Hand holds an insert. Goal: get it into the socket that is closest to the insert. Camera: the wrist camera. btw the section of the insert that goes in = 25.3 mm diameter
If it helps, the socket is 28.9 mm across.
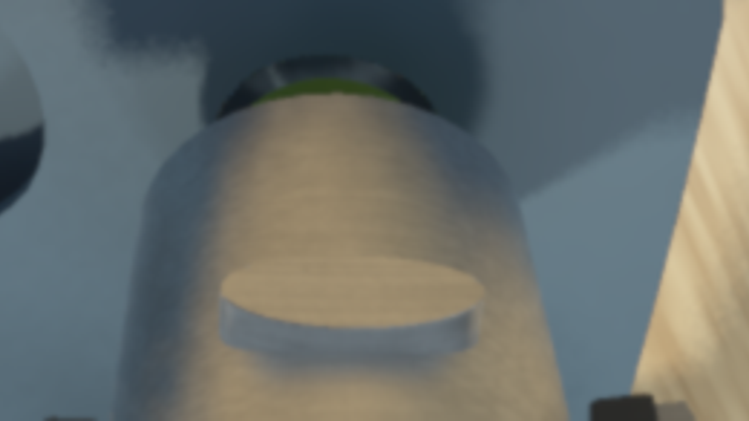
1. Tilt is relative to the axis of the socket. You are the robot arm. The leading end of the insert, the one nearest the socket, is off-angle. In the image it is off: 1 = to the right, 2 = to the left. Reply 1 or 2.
2

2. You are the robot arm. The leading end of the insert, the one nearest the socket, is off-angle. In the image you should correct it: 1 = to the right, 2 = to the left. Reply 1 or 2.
1

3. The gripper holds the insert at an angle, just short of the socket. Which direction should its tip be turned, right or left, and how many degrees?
Right, 4 degrees
